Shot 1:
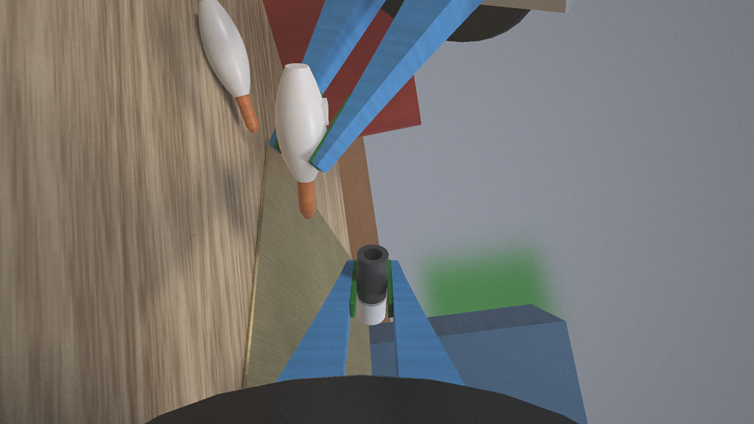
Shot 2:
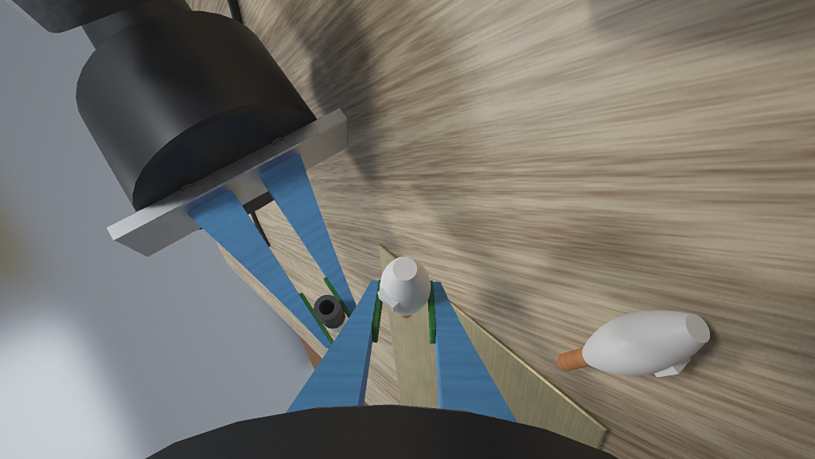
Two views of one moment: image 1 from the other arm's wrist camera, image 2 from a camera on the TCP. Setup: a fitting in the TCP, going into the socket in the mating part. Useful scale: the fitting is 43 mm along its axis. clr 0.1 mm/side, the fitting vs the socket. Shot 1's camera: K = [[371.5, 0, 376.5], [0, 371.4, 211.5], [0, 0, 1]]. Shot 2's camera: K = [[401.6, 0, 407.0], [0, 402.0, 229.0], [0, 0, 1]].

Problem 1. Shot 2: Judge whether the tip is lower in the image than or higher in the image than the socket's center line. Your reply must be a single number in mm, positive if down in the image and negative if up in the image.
1.7

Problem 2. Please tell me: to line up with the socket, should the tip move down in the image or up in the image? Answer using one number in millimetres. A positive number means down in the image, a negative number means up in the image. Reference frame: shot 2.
-1.7

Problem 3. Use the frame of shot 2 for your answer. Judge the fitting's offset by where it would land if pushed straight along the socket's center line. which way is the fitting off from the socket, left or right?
right

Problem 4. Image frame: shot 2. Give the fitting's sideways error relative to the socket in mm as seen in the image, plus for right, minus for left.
+25.7 mm

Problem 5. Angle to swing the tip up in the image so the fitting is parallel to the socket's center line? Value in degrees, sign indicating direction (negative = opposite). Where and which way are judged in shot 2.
0.1
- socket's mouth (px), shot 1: (372, 254)
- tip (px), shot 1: (308, 217)
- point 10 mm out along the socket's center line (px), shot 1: (373, 223)
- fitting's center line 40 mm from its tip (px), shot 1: (298, 80)
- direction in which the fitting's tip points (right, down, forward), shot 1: [-0.04, 0.83, 0.55]
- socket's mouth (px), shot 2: (326, 307)
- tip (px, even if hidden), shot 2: (405, 312)
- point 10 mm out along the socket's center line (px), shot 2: (321, 299)
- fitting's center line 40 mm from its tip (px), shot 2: (405, 273)
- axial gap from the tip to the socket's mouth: 0.2 mm
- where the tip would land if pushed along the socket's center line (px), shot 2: (405, 312)
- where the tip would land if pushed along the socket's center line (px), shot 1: (308, 217)

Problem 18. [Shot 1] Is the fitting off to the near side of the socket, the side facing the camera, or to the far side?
far

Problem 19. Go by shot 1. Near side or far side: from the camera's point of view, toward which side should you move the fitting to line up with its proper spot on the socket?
Near side

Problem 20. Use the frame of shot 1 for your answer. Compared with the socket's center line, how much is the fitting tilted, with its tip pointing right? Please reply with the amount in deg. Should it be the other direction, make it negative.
-0.8

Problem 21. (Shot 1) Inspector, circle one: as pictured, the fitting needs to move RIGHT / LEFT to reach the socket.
Right
